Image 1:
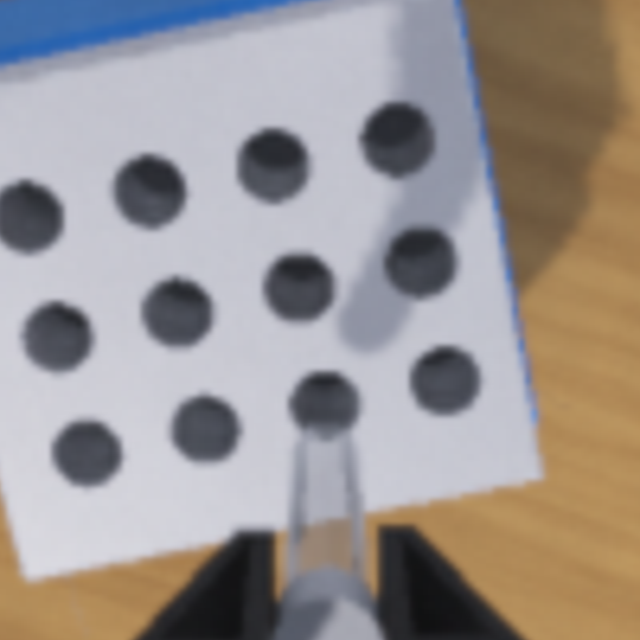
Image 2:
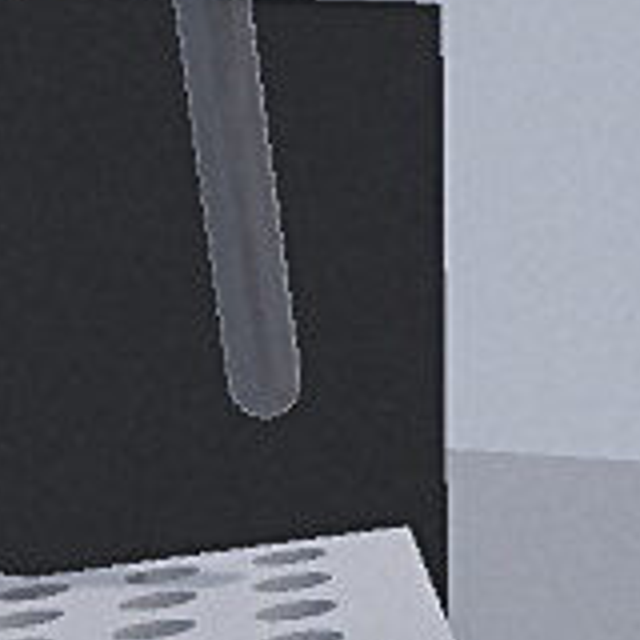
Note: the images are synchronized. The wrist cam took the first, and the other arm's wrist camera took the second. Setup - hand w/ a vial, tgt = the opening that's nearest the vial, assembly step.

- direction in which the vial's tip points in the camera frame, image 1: [0.00, -0.29, 0.96]
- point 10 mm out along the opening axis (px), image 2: (280, 498)
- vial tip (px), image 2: (269, 416)
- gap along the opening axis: 20 mm
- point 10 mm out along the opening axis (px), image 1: (325, 427)
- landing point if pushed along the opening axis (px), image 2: (292, 582)
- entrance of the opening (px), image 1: (325, 405)
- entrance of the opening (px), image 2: (292, 582)
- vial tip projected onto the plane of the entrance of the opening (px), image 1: (325, 405)
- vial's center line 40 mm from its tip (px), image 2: (220, 62)
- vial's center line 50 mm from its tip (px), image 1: (326, 600)
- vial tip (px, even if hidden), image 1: (325, 449)

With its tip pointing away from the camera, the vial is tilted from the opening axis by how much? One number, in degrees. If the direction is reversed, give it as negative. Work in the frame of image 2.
0.0

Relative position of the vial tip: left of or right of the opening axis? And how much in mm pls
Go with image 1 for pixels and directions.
0 mm
